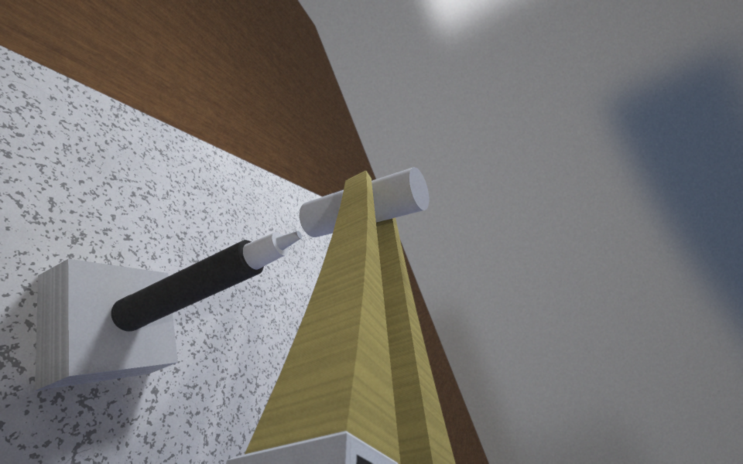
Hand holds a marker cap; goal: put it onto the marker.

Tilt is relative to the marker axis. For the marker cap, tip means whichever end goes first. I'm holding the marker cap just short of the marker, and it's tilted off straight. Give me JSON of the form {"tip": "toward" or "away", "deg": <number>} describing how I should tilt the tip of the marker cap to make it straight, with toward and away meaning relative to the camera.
{"tip": "toward", "deg": 18}

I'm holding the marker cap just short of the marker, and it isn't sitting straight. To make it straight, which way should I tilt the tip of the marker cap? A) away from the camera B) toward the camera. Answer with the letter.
B

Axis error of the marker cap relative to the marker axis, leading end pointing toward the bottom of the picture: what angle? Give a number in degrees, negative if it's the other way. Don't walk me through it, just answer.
-7

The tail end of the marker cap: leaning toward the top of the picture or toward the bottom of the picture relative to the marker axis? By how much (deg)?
down, 7 deg

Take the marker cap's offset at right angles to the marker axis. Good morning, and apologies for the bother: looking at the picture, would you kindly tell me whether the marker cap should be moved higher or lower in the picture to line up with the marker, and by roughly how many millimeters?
Lower, by 3.7 mm

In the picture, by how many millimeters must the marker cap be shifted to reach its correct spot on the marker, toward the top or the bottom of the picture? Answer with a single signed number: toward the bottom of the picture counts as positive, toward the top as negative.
+3.7 mm
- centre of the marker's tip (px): (299, 234)
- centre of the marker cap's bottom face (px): (311, 219)
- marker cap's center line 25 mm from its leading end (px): (357, 206)
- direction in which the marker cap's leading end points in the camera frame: [-0.84, 0.20, 0.51]
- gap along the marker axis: 0.0084 m
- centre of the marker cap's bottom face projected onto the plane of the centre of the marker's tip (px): (295, 227)
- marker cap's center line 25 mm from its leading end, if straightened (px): (360, 196)
